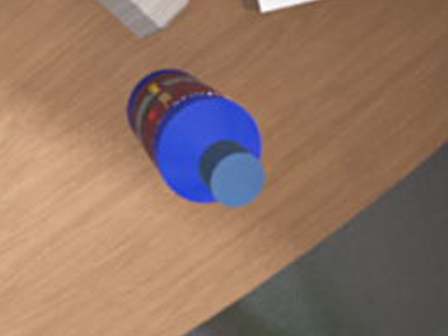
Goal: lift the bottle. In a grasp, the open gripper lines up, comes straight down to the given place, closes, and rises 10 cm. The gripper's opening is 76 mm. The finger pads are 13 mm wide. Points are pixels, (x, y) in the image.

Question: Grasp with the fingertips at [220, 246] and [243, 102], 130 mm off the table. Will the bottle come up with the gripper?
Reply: Yes
